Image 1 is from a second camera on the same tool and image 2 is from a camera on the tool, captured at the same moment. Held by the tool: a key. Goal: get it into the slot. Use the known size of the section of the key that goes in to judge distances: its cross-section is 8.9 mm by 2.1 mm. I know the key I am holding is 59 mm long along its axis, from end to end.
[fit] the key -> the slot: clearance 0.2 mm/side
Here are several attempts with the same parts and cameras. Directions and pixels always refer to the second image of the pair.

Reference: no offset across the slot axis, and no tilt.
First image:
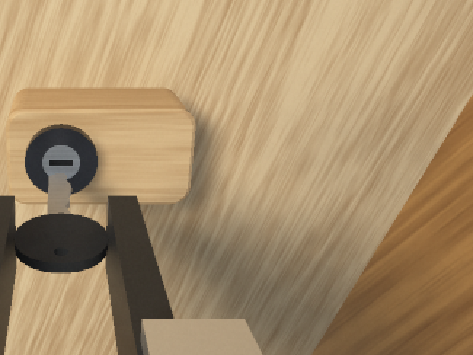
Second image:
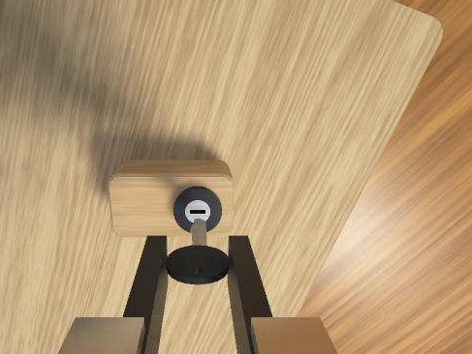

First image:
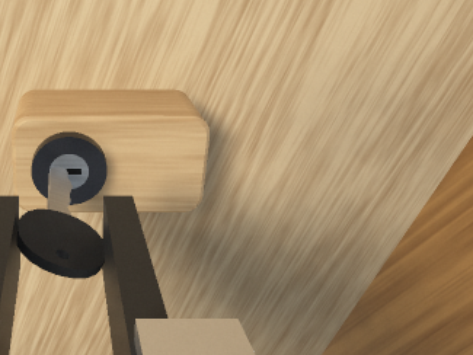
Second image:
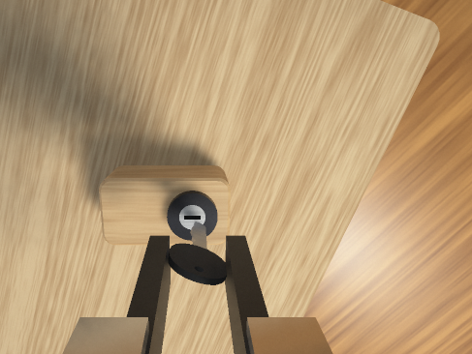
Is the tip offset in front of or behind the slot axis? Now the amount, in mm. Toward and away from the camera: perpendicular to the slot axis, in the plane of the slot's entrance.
behind, 2.4 mm

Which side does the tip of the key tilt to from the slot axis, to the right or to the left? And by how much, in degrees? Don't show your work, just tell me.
0 deg

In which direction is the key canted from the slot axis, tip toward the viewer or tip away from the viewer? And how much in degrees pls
0 deg
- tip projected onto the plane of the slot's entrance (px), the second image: (197, 221)
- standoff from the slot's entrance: 3.5 mm

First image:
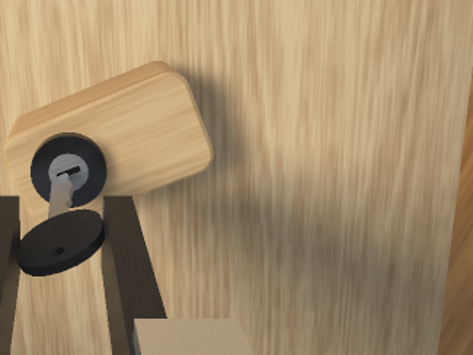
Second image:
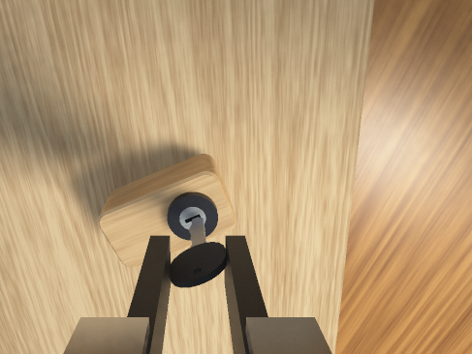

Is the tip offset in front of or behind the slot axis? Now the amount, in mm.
in front, 0.6 mm

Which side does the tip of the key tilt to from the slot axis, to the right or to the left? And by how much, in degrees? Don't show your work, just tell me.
0 deg

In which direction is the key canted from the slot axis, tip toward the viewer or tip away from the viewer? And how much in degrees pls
away, 4 deg
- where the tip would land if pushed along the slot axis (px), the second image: (195, 217)
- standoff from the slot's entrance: 2.4 mm
